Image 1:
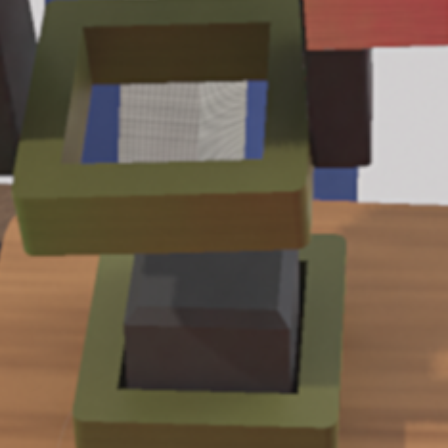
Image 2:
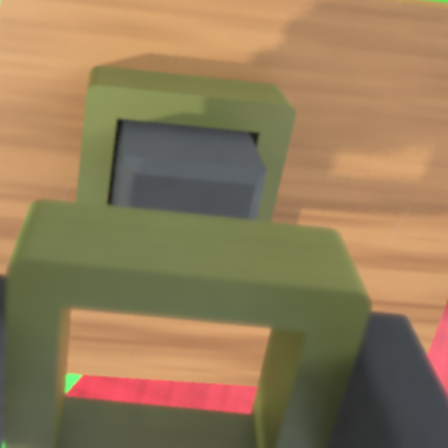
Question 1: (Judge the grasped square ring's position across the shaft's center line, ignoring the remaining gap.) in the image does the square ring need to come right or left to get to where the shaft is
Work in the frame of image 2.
right

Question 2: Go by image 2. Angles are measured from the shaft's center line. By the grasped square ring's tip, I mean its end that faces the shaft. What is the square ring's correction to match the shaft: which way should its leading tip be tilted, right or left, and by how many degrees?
Left, 4 degrees

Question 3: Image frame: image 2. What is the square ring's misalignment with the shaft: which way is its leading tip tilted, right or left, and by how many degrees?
Right, 4 degrees

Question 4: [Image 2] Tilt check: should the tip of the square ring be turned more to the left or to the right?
left
